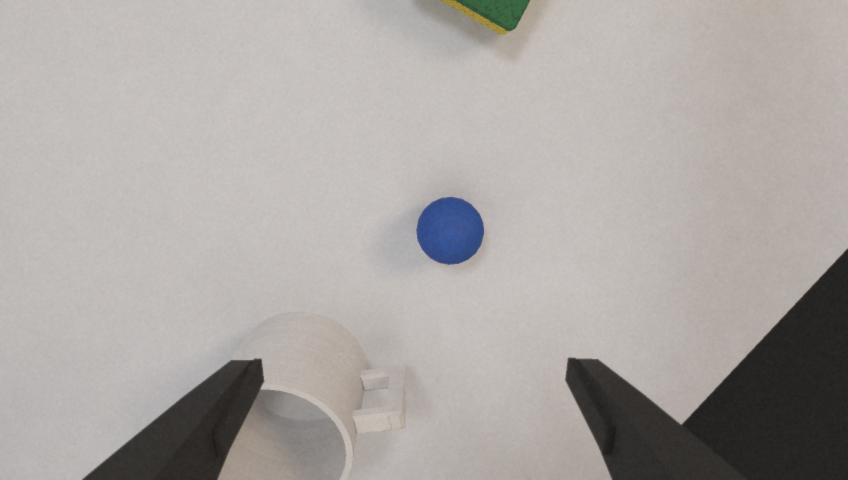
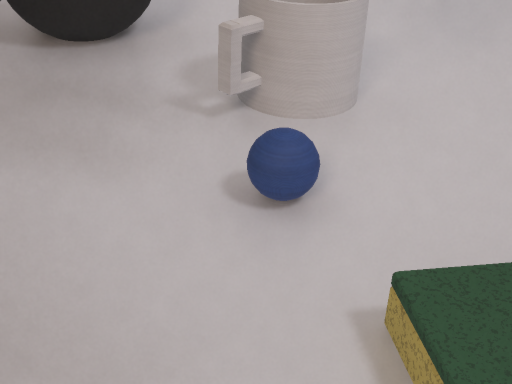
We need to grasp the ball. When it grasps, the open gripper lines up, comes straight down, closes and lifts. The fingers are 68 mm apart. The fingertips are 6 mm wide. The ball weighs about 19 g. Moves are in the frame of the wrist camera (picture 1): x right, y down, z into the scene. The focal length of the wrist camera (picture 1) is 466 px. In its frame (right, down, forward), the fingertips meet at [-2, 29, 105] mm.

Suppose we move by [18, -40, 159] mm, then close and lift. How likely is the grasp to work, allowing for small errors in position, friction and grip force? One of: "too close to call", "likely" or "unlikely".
too close to call
